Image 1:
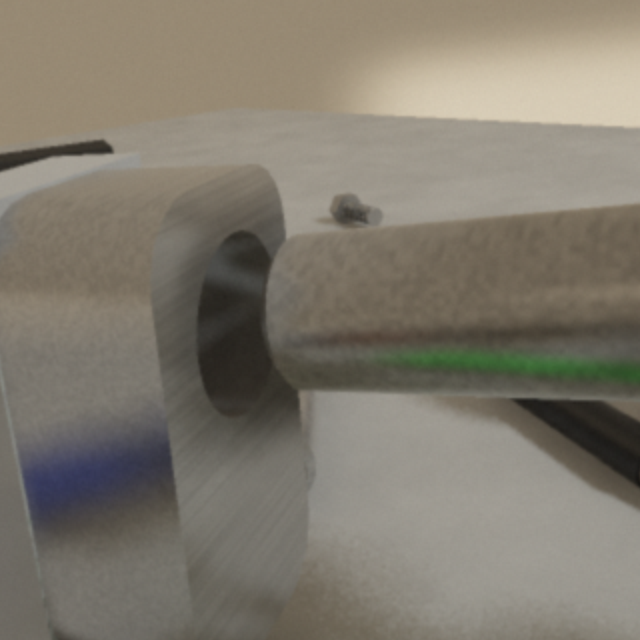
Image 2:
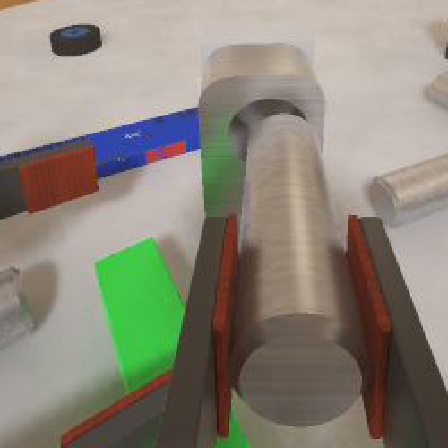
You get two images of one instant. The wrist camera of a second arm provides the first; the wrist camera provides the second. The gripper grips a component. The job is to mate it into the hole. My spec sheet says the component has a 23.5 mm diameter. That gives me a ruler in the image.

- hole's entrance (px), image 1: [241, 324]
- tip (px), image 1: [293, 312]
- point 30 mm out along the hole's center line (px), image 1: [445, 338]
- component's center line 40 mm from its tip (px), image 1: [582, 304]
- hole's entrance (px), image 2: [268, 134]
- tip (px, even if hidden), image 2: [283, 143]
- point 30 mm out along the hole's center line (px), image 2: [277, 197]
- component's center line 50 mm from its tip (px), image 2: [291, 263]
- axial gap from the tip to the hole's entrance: 7 mm
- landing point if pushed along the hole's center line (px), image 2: [281, 131]
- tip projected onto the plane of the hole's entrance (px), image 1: [253, 310]

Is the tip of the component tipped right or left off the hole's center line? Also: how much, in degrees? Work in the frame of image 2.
right, 3°

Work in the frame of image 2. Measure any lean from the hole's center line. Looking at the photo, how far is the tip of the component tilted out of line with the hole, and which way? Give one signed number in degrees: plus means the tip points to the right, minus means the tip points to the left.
3°

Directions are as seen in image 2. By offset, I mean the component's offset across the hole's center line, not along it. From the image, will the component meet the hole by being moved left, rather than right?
Yes

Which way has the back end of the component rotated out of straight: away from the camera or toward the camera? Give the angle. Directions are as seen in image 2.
Toward the camera, 7°

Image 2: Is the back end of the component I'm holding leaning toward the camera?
Yes.

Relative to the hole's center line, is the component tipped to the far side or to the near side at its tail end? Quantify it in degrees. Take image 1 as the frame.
near side, 6°

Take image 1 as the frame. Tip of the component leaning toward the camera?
No

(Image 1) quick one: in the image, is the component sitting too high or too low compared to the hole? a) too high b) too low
a

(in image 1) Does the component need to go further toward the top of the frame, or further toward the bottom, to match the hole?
Further toward the bottom

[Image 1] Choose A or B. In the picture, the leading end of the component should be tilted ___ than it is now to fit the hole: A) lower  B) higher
B

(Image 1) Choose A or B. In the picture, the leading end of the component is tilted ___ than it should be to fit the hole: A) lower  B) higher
A
